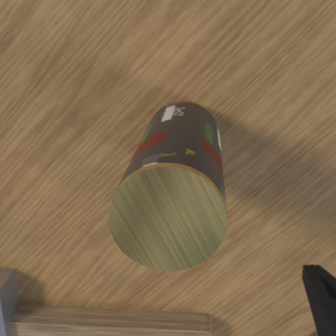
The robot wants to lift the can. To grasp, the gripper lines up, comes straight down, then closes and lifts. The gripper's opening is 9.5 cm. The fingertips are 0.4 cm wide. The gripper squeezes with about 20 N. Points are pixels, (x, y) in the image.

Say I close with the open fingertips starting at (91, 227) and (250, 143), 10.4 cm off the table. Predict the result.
It's held firmly, and lifts cleanly.
